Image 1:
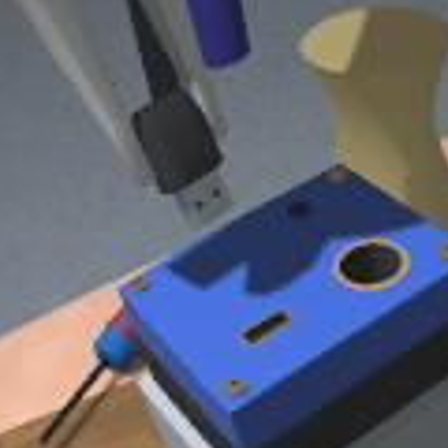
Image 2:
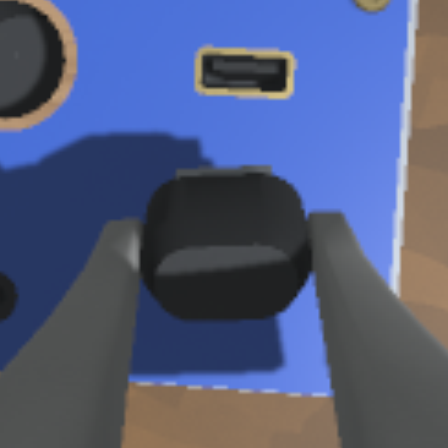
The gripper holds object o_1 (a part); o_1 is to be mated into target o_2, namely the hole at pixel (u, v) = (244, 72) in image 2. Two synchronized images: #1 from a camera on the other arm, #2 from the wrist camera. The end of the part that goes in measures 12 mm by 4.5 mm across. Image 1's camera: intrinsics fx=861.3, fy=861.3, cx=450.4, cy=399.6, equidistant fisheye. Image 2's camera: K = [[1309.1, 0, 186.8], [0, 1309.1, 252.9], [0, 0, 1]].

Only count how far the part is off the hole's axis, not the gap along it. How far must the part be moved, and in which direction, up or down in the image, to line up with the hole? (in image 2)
17.3 mm up

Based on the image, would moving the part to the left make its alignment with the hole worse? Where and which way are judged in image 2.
Yes

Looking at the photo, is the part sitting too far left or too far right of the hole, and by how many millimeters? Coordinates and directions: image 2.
Too far left, 1.8 mm

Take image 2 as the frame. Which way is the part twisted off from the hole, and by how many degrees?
Counterclockwise, 6°

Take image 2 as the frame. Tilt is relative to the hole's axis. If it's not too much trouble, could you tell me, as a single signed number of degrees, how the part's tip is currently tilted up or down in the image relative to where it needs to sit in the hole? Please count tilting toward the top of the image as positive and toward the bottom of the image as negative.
+20°

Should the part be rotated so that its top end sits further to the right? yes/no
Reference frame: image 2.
no

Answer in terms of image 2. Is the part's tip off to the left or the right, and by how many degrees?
The left, 3°
